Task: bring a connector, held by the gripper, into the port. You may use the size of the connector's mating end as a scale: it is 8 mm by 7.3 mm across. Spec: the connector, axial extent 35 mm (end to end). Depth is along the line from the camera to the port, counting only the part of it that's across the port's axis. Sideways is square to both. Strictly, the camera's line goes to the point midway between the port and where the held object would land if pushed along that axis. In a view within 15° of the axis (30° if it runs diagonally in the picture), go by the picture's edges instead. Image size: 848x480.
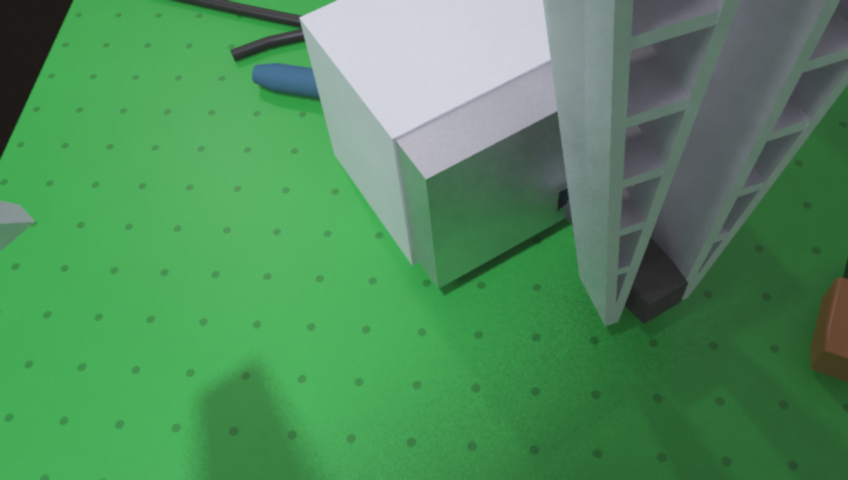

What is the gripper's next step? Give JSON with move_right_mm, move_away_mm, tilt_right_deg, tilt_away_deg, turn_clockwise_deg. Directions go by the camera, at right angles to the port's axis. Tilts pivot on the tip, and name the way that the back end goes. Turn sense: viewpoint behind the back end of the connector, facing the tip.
{"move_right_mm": -0.1, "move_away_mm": -0.2, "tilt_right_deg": 0, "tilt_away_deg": 0, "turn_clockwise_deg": 0}
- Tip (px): x=577, y=202
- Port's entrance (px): x=570, y=195
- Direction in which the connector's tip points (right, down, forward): [-0.50, -0.71, 0.50]
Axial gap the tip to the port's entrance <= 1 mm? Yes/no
No
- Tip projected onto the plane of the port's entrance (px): x=570, y=195
